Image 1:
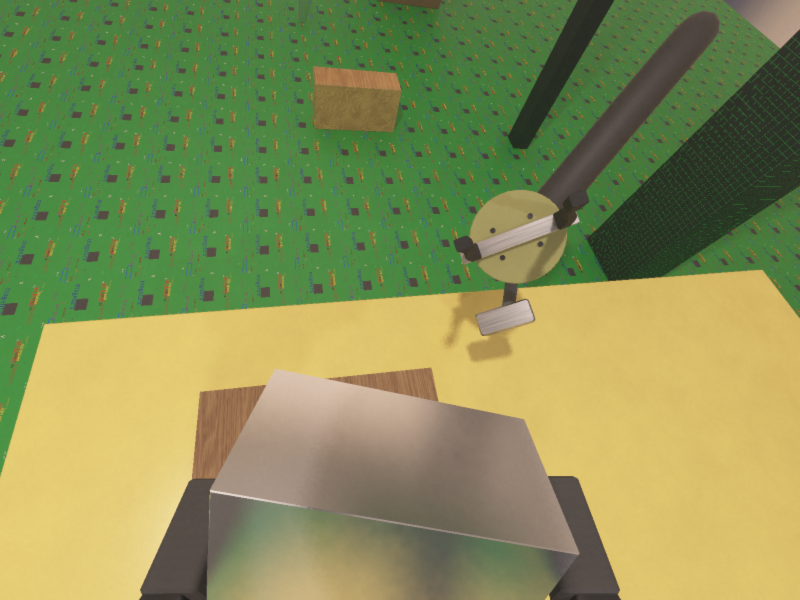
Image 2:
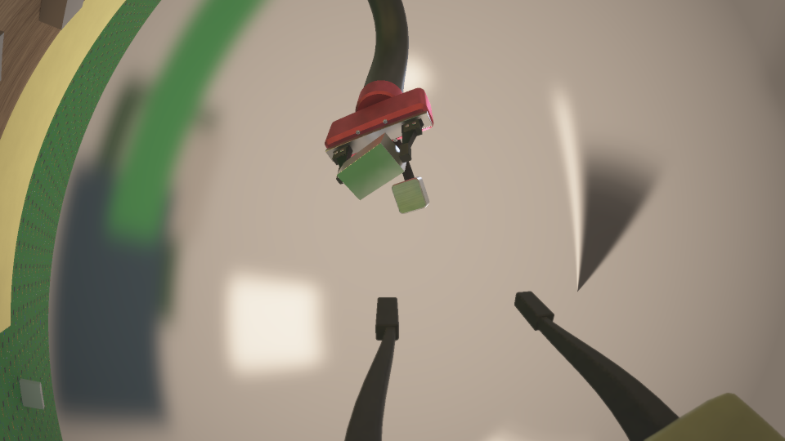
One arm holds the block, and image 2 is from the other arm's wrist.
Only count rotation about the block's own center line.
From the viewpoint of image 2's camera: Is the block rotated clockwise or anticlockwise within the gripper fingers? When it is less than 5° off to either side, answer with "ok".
Anticlockwise
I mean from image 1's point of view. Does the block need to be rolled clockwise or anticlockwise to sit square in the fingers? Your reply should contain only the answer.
Anticlockwise
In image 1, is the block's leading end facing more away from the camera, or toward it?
Away
